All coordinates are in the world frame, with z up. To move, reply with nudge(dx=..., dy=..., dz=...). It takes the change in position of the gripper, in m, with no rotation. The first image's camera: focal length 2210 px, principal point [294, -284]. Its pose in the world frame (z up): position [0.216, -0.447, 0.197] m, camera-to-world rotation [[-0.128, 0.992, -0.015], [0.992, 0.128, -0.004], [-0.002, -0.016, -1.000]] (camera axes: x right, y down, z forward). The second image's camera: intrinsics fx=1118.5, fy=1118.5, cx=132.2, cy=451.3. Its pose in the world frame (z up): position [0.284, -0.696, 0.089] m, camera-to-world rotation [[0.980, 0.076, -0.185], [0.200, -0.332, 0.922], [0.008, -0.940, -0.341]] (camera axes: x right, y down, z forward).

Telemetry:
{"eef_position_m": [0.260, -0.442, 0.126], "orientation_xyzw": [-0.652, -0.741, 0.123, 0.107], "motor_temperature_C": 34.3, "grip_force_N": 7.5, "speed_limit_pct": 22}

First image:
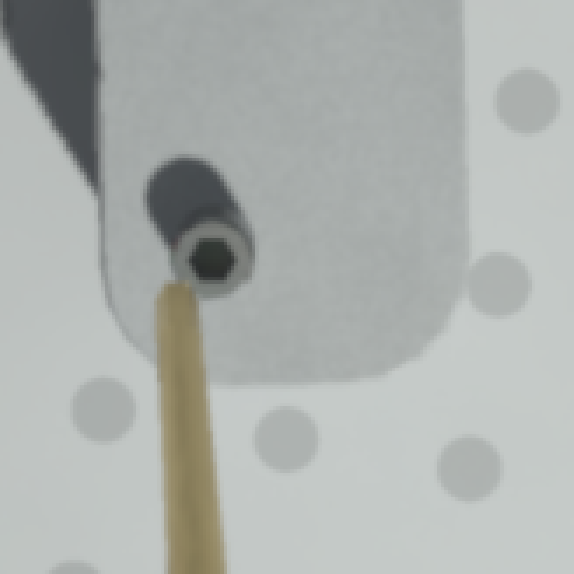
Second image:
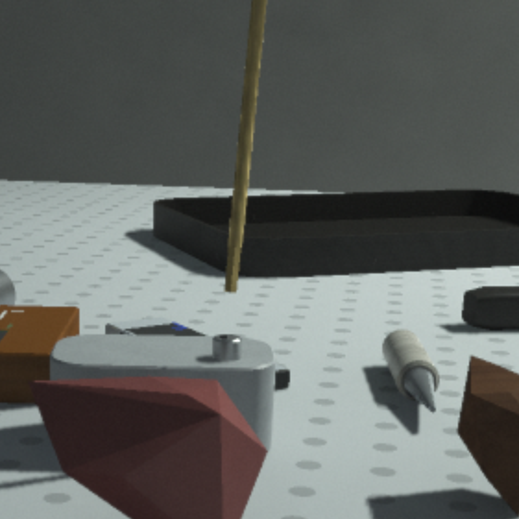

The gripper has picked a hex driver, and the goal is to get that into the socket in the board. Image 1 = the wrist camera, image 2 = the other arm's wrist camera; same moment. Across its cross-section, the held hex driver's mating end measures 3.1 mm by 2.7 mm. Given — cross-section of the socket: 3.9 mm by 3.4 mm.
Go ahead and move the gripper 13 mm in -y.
nudge(dx=0.000, dy=-0.013, dz=0.000)
